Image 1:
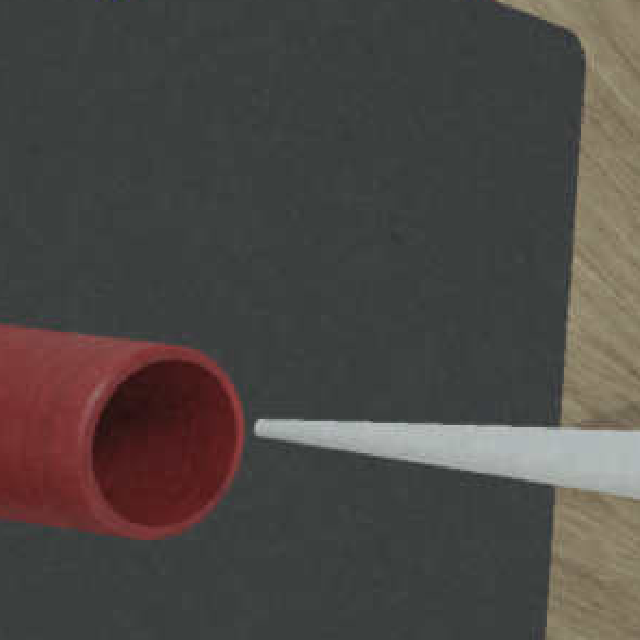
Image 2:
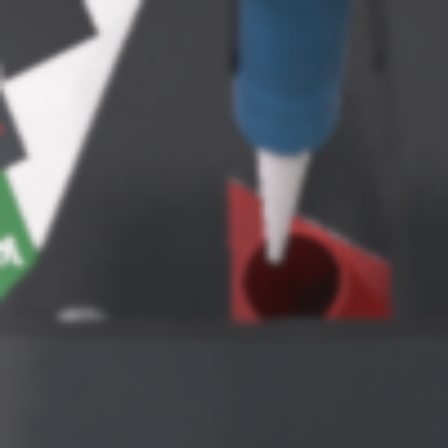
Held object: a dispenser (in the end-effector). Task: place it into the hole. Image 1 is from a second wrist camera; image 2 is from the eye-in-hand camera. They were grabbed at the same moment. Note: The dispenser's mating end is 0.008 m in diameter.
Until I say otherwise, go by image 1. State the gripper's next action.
Swing the dispenser's tail end 2 deg toward the bottom of the picture and 17 deg to the near side, pivoting on its tip. Then guide it straight in.
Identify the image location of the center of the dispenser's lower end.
(259, 427)
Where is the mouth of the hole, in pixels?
(168, 443)
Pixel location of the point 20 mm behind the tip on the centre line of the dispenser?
(481, 449)
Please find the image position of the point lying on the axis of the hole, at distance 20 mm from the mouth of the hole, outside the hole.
(354, 468)
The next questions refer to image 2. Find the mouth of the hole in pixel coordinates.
(291, 280)
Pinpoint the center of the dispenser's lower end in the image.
(275, 256)
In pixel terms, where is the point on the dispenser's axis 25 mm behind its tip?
(280, 186)
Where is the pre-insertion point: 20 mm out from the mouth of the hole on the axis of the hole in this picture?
(268, 258)
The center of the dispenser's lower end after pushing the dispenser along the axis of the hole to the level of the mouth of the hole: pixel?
(285, 266)
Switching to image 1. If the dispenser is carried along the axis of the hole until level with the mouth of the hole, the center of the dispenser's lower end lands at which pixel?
(179, 417)
